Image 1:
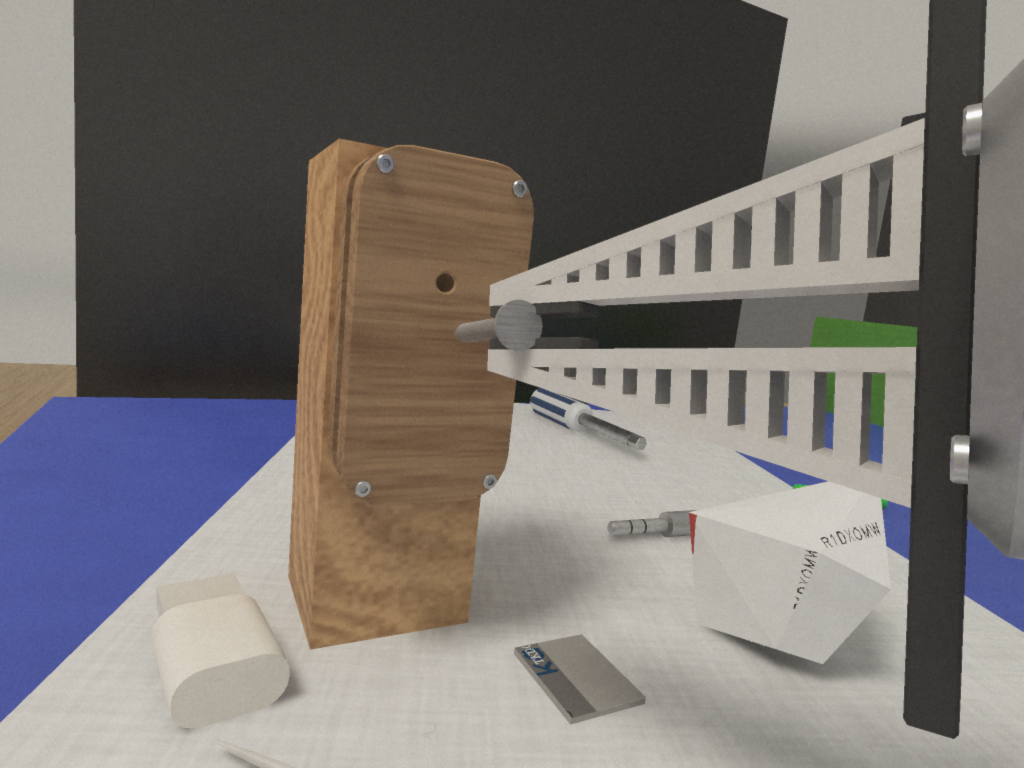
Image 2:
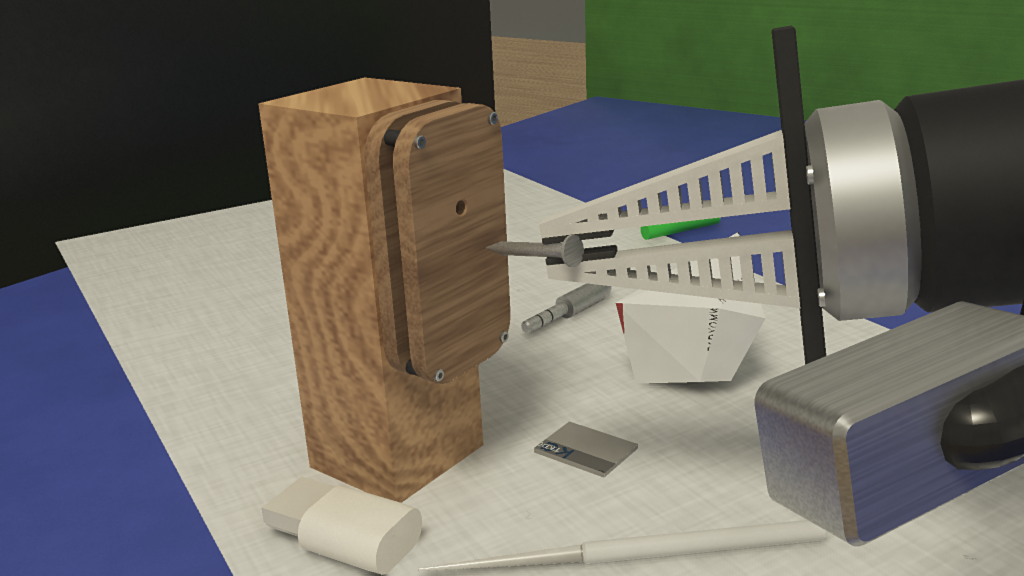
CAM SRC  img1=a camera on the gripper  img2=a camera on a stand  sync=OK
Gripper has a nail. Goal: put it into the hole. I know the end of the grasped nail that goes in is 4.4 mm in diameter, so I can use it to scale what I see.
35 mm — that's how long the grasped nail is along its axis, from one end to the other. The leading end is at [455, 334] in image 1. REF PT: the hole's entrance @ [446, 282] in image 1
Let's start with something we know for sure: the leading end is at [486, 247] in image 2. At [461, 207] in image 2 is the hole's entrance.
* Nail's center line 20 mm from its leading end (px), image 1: [487, 329]
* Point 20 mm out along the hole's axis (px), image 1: [478, 287]
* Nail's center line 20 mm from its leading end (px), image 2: [534, 249]
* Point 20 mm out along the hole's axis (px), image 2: [511, 217]
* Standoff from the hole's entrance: 9.7 mm
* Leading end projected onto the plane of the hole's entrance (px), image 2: [463, 242]
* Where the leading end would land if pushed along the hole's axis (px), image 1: [441, 329]

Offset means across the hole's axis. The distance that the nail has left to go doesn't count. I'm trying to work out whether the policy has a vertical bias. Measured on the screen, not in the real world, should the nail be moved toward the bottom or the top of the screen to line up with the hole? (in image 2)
Top

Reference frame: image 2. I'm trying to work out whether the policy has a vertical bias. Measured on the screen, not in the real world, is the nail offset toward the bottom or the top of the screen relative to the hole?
Bottom

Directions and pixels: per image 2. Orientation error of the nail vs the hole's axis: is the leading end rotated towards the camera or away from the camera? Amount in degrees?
Away, 6 degrees

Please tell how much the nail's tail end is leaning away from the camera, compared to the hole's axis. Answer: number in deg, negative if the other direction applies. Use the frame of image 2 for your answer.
-6

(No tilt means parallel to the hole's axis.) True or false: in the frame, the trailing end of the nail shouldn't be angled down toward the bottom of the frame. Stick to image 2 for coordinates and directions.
False

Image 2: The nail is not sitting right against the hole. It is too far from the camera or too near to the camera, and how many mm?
Too far from the camera, by 4.6 mm.

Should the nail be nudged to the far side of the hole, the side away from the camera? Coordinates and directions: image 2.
No

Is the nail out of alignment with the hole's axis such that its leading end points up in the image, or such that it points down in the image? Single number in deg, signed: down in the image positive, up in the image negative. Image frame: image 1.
9
